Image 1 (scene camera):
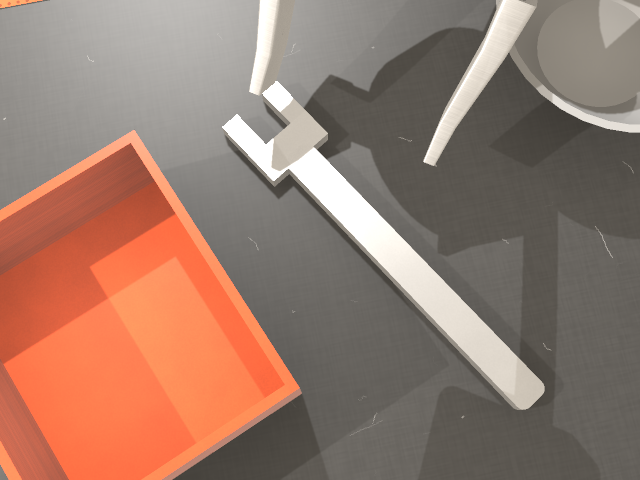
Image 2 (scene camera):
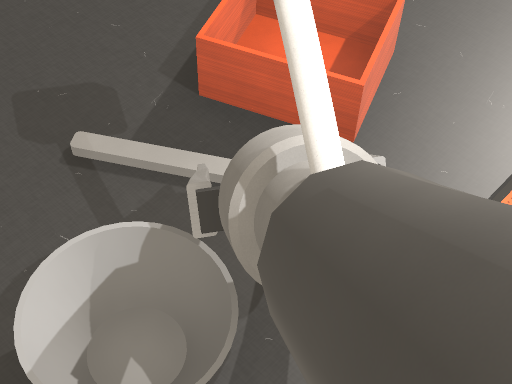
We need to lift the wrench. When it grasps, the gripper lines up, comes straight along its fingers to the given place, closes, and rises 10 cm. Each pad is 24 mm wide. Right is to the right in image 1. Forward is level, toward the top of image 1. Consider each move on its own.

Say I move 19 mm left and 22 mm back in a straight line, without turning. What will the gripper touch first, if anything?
Nothing

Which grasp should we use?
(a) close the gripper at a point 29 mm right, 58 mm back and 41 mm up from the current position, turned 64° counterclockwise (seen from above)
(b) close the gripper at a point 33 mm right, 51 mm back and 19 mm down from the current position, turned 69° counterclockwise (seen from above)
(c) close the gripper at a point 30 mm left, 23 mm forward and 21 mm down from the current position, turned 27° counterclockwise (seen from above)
(b)

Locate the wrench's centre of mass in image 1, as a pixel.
(373, 235)
